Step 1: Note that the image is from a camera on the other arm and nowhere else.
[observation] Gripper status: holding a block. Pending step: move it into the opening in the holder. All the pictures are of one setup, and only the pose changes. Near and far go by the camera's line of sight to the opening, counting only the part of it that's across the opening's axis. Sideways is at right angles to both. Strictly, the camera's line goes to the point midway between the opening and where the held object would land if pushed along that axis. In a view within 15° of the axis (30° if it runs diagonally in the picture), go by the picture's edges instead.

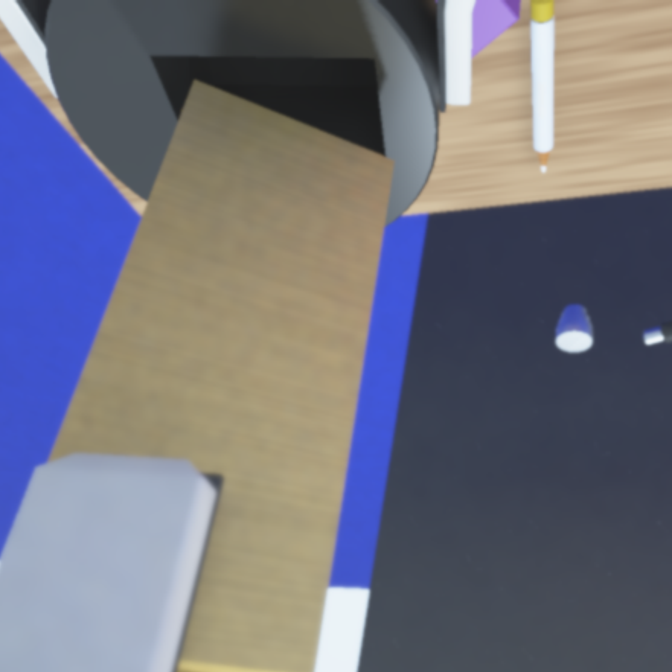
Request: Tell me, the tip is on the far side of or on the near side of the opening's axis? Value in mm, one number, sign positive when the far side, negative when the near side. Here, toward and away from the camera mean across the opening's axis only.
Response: 1

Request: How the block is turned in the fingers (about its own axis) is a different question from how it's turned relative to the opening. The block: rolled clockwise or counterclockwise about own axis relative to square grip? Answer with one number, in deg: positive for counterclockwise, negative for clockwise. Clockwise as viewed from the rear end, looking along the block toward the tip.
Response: -25

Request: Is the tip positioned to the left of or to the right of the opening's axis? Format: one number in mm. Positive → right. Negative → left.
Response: 3

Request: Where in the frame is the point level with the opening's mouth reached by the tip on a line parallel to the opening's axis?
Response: (295, 121)

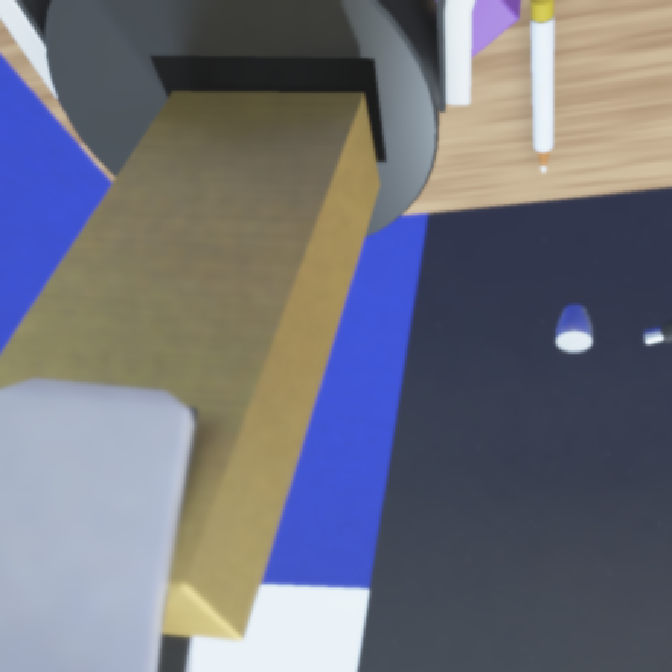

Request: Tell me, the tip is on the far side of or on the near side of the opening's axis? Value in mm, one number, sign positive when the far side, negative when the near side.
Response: 1

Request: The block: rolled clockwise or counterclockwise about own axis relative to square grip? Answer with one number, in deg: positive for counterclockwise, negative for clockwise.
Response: 19

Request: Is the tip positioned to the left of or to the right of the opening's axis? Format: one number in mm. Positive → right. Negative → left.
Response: 1

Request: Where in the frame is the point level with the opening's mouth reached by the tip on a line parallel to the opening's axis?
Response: (285, 119)

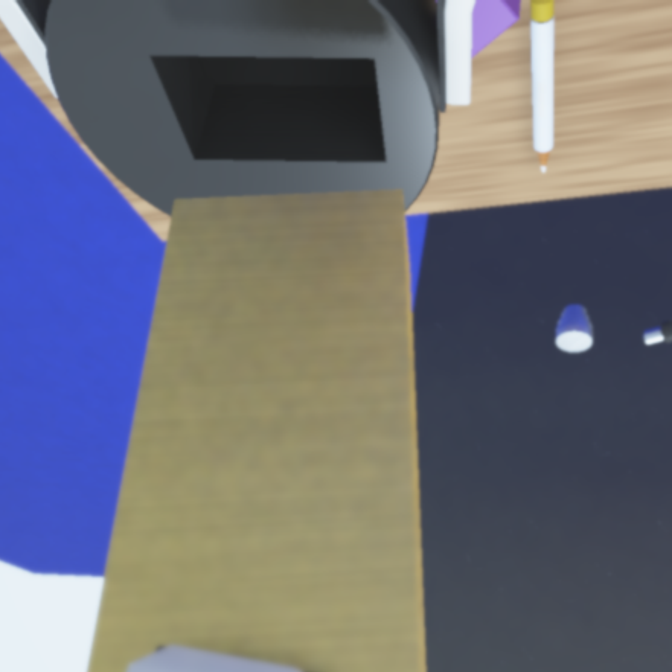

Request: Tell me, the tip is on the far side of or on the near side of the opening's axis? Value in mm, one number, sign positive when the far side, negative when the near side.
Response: -3

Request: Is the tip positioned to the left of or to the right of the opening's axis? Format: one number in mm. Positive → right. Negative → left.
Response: 6

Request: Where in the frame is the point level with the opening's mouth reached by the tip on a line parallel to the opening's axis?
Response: (322, 110)
